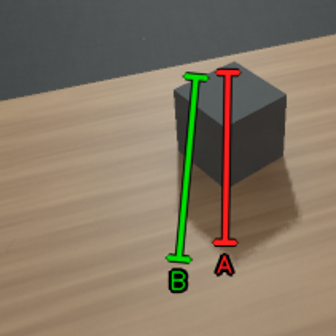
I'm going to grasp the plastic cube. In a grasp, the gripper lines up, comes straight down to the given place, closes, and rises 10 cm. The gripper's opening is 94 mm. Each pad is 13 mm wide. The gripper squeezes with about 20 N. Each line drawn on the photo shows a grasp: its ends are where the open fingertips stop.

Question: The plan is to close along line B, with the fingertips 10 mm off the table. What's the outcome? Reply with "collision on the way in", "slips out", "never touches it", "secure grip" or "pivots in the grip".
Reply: slips out
